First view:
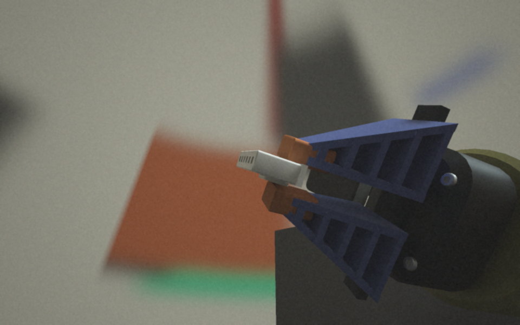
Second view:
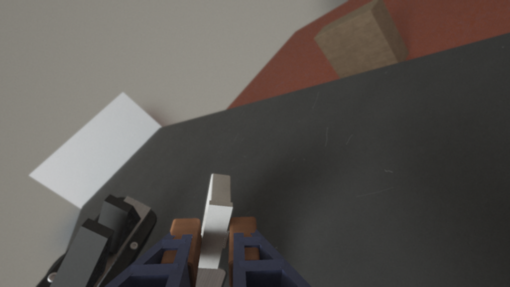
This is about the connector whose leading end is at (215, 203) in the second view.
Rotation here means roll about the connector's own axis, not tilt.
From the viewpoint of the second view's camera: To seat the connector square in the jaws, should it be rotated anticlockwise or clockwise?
Anticlockwise
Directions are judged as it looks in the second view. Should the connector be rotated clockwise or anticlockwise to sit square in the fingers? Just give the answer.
Anticlockwise
